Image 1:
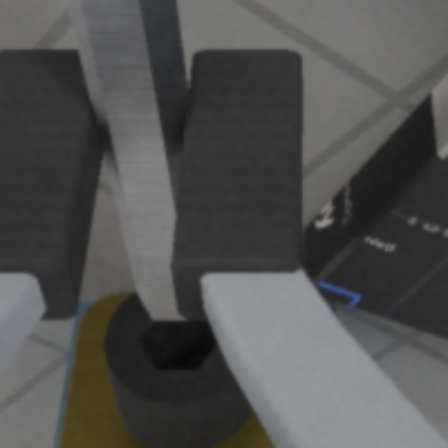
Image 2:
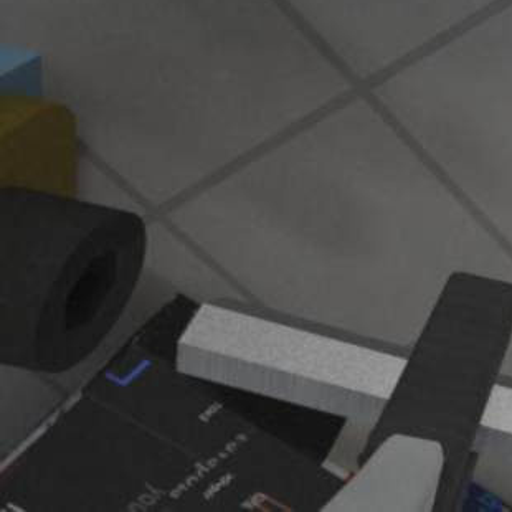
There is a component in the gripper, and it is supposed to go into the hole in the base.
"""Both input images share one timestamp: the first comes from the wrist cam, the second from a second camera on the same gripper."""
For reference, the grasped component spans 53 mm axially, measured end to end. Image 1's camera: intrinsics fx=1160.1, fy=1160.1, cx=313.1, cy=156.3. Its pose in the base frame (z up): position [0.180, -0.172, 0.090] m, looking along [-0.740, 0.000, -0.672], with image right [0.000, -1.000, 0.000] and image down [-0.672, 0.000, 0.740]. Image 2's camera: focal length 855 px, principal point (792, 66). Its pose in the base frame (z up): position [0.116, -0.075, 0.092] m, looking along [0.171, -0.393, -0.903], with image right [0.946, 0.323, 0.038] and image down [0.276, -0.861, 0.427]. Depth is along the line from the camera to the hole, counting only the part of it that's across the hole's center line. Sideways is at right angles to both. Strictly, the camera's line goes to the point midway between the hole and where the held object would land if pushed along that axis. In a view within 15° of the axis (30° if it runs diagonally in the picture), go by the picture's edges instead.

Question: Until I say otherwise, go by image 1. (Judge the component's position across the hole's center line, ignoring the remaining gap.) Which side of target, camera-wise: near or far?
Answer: Near.
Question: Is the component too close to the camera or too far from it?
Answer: Too close
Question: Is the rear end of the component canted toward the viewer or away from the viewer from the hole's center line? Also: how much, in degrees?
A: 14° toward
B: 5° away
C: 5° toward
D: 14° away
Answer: C
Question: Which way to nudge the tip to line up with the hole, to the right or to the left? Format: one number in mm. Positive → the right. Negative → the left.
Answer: 0
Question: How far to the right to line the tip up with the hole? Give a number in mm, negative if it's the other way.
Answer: 0
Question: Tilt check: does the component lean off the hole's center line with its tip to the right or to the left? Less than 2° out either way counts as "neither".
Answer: neither
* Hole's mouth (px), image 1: (180, 337)
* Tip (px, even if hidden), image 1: (176, 292)
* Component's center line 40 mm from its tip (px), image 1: (126, 29)
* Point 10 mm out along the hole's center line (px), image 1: (172, 285)
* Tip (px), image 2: (196, 331)
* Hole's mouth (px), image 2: (95, 290)
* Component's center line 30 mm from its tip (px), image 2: (469, 406)
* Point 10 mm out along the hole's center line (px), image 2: (194, 311)
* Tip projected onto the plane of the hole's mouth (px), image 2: (82, 307)
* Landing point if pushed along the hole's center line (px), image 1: (185, 350)
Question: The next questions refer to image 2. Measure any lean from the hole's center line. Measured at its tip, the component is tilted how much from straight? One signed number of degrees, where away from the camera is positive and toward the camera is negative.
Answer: +3°
